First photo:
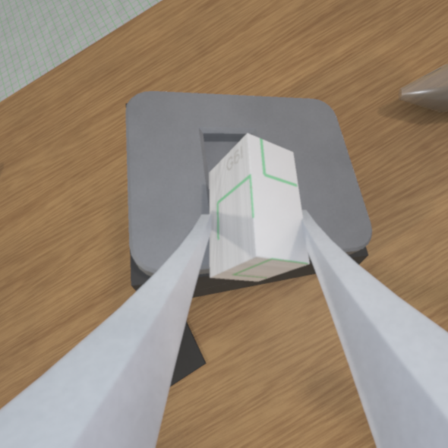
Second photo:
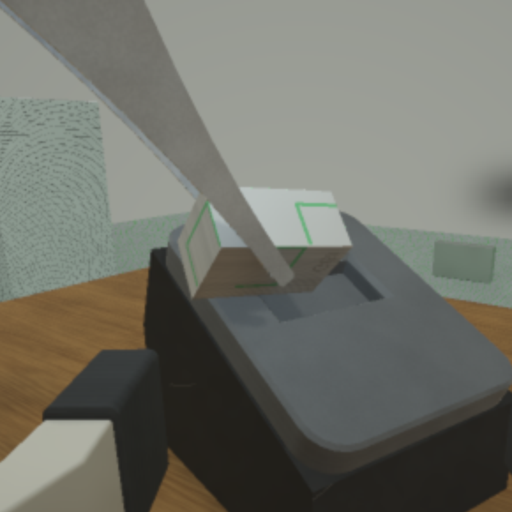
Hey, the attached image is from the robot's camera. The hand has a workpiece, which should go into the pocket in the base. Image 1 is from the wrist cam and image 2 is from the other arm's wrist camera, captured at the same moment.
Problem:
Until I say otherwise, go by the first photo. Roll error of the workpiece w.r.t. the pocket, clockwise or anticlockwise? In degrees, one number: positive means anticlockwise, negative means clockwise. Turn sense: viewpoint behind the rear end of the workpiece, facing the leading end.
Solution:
-7
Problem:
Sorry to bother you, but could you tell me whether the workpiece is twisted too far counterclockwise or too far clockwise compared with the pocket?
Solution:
Clockwise
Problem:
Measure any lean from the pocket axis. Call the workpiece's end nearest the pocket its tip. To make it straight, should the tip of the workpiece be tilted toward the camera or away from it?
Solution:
The tip should be tilted 11° away from the camera.
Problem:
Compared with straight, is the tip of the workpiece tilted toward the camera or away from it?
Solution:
The tip is tilted 11° toward the camera.
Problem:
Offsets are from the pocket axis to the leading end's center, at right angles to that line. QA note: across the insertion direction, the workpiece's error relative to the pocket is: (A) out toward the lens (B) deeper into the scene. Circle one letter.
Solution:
A
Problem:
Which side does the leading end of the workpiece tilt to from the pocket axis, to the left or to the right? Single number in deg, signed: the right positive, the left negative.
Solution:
-19
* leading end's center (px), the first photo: (232, 225)
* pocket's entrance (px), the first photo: (235, 173)
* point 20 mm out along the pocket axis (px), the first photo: (245, 147)
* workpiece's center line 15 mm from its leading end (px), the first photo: (255, 211)
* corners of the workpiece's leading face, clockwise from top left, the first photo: (209, 172), (250, 185), (257, 281), (209, 277)
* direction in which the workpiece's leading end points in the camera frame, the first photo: [-0.57, 0.36, 0.74]
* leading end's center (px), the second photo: (247, 268)
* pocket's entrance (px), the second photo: (318, 283)
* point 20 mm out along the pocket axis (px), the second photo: (335, 235)
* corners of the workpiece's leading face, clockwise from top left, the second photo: (177, 242), (294, 241), (311, 292), (191, 299)
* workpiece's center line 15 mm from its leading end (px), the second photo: (264, 241)
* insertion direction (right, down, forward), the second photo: [-0.25, 0.75, 0.62]
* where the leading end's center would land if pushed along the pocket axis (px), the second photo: (243, 283)
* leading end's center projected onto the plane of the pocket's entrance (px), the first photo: (230, 231)
